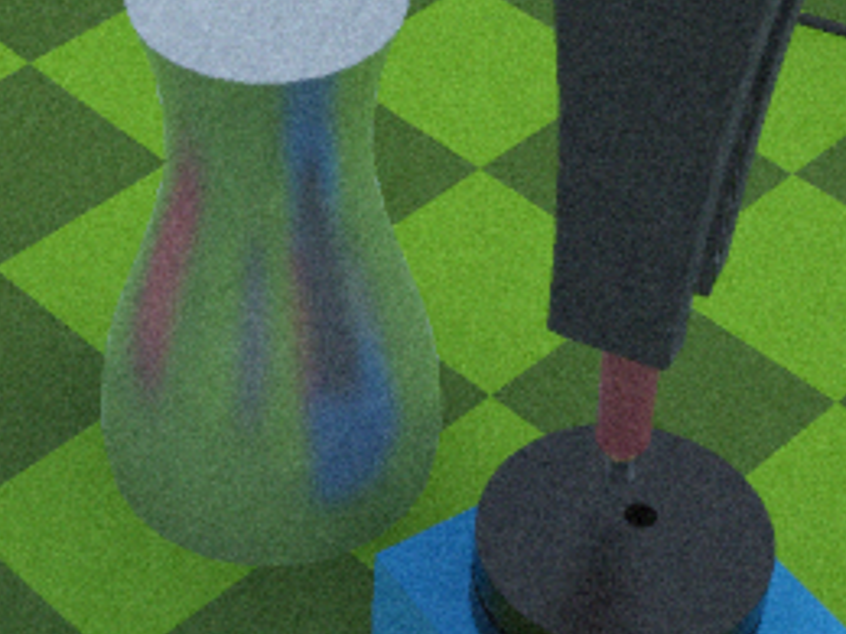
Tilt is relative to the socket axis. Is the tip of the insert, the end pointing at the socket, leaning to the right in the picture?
Yes
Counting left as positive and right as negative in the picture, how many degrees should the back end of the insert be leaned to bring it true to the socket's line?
-2°
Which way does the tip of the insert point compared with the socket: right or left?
Right
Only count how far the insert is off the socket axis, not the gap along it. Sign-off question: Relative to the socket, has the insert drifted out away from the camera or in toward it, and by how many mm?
Out away from the camera, 1.2 mm
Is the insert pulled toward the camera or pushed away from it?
pushed
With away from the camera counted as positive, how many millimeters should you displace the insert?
-1.2 mm
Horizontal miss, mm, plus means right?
-3.6 mm
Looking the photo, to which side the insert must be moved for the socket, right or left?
Right
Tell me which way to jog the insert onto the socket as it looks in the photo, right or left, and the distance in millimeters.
Right, 3.6 millimeters
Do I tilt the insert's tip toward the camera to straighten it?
Yes.
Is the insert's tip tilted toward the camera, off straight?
No.
